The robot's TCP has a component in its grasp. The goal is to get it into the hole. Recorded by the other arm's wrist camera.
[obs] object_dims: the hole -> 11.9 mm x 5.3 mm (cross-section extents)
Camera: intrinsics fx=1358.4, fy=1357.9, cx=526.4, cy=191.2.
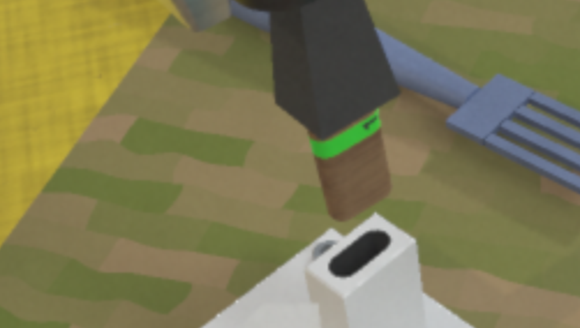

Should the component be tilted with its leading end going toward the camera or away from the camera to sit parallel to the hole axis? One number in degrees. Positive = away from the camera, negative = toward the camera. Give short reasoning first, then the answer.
If it were straight, the component would be seen about 44° from end-on
It's seen about 47° from end-on
Its top leans 47 - 44 = 3° away from the camera, so its leading end points toward the camera
So: +3
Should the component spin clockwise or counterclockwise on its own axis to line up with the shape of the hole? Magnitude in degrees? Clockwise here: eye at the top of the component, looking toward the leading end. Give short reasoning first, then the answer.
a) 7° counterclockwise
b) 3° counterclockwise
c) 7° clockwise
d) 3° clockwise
Across its leading end, its midline runs from (332, 218) to (388, 183)
Matched to the hole, that would run from (335, 220) to (385, 182)
So it's rolled about 7° clockwise
So: a
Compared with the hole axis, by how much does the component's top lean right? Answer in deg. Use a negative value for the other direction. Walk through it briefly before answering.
Leading end at (360, 200)
30 mm back along its center line: (325, 41)
If it were straight, that would be at (335, 47)
The difference has a component of 9.3 px left
At about 7.46 px/mm, that's 9.3 / 7.46 = 1.2 mm
Its top leans asin(1.2 / 30) = 2° that way, so its leading end points right
So: -2
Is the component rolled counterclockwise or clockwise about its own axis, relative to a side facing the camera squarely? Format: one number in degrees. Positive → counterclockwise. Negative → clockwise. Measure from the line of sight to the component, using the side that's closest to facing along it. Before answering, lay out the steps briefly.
Across its leading end, its midline runs from (332, 218) to (388, 183)
Square to the camera, that would run from (326, 208) to (394, 193)
So it's rolled about 28° counterclockwise
So: +28
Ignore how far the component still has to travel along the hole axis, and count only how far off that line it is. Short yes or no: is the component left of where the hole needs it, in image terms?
No
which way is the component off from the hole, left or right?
right
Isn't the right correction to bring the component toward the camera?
No
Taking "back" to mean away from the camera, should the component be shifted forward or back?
back
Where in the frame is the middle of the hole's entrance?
(359, 253)
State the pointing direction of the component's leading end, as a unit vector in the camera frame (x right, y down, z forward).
[0.08, 0.72, 0.69]
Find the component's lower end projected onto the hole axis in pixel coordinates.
(349, 192)
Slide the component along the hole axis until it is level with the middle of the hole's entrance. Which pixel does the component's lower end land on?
(370, 261)
